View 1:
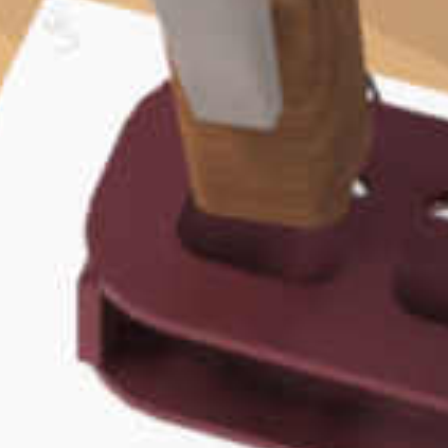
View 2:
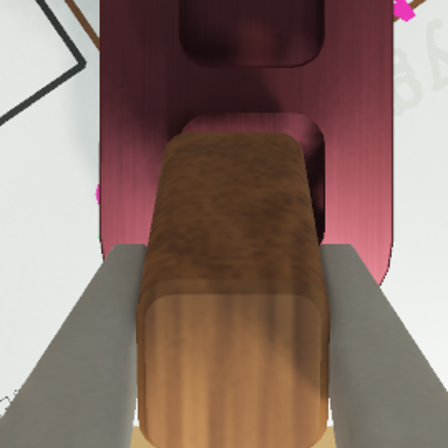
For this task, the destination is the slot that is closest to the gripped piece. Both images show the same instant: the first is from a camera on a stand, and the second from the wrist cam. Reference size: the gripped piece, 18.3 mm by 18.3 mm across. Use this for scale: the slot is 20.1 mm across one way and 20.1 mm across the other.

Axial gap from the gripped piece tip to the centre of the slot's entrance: 4.7 mm
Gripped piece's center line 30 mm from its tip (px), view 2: (233, 333)
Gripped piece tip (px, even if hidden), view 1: (284, 167)
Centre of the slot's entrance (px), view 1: (273, 208)
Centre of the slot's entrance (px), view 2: (251, 187)
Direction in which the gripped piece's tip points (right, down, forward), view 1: [0.15, 0.60, 0.78]
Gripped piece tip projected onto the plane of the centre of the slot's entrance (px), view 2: (233, 184)
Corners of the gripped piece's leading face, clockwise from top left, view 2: (169, 135), (296, 135), (294, 252), (171, 252)
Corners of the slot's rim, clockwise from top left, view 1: (217, 125), (377, 168), (332, 295), (166, 249)
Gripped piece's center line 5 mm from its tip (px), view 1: (280, 138)

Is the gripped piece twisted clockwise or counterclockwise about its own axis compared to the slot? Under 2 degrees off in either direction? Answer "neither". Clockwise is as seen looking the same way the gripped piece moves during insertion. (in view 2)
neither
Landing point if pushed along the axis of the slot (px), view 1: (281, 193)
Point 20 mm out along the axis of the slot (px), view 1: (286, 96)
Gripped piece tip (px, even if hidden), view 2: (233, 194)

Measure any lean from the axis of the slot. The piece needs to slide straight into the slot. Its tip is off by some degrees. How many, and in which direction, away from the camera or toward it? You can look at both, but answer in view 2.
11 degrees, toward the camera.

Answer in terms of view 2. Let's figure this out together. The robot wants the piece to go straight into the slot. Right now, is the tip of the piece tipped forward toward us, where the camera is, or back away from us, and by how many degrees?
Forward toward us, 11 degrees.
